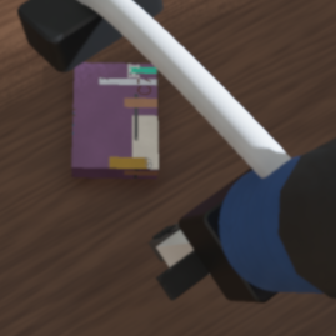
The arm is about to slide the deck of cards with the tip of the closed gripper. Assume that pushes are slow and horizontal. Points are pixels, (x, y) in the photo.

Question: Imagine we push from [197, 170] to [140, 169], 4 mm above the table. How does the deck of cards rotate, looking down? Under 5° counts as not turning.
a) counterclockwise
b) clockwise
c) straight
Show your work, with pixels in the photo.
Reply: In the photo, it goes mostly left.
The center of mass is at [114, 119].
The push's line passes below the center of mass.
Pushing left, below the center of mass, turns it clockwise.
Answer: b
